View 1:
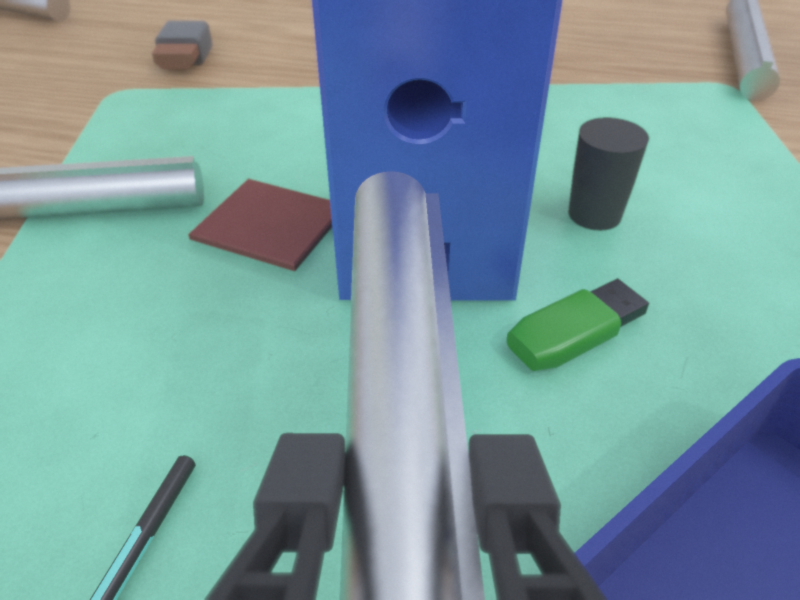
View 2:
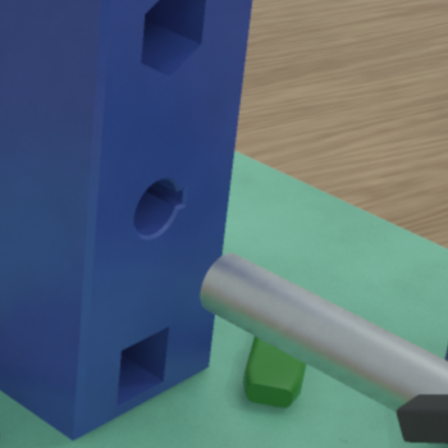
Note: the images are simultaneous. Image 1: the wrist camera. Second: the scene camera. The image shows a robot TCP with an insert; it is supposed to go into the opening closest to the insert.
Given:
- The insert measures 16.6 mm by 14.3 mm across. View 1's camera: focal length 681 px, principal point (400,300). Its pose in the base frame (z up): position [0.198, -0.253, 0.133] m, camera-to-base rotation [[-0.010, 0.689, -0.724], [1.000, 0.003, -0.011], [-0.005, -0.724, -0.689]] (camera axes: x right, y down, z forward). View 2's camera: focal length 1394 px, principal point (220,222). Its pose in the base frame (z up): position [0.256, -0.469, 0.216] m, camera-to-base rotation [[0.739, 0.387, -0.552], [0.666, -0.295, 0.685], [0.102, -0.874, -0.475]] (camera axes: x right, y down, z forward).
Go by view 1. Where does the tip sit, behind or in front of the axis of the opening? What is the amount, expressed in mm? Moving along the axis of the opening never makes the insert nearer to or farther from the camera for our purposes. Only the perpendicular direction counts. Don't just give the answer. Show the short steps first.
View 1: tip at (390,202), opening at (419,112)
View 2: tip at (220,281), opening at (157,208)
Let g be the gap along the axis, d the offset away from view 1's camera, and s the offset to the right in view 1
s ≈ -5.9 mm
In view 1 it looks 17.1 mm out along the axis: 0.47 g + 0.88 d + 0.04 s = 17.1
In view 2 it looks 20.4 mm out along the axis: 0.81 g + 0.34 d + 0.48 s = 20.4
Solving: g = 26.3 mm, d = 5.6 mm
Final answer: Behind, 5.6 mm
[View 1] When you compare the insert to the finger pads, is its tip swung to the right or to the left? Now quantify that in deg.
Left, 2 degrees
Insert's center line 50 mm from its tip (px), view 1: (396,402)
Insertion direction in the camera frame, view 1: [0.01, -0.69, 0.72]
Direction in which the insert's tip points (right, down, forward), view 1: [-0.03, -0.69, 0.72]
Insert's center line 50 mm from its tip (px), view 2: (404,377)
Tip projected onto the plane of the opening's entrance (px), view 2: (138,236)
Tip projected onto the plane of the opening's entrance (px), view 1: (393,133)
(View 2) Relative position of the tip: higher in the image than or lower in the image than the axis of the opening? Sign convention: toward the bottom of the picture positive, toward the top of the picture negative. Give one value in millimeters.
7.8
